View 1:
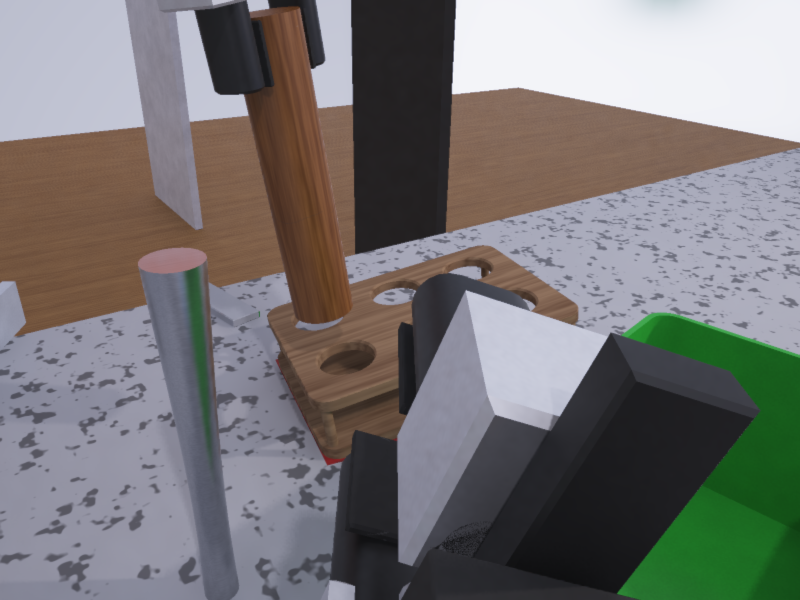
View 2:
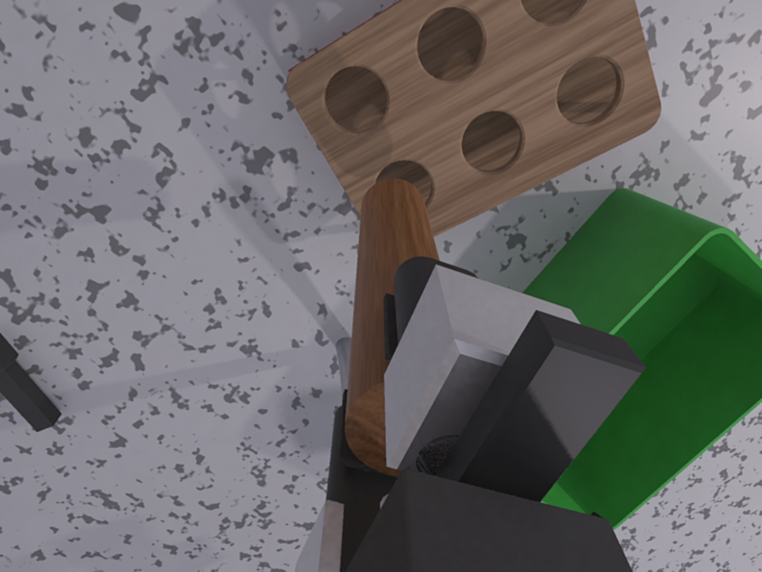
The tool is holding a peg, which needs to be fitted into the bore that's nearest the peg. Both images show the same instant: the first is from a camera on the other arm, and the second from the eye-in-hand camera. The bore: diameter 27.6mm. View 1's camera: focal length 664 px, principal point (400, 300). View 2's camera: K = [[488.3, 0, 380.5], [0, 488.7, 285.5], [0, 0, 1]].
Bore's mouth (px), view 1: (345, 356)
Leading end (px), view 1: (323, 308)
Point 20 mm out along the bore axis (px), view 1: (339, 320)
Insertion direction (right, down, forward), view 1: [0.12, 0.86, 0.49]
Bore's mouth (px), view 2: (403, 189)
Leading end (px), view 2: (392, 209)
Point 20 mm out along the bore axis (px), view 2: (406, 204)
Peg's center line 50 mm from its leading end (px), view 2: (397, 261)
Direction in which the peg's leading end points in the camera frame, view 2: [-0.01, -0.48, 0.88]
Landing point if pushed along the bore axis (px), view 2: (391, 189)
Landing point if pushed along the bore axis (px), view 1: (333, 357)
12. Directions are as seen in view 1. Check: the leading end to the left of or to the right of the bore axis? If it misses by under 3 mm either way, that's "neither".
Left
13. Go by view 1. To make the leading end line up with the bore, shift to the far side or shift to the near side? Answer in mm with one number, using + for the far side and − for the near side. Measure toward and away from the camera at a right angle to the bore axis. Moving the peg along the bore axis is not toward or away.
-1.6
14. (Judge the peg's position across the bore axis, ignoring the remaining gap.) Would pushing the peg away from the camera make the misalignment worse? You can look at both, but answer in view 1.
Yes
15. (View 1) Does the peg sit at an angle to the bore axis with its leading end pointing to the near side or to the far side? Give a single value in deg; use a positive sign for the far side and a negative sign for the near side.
0
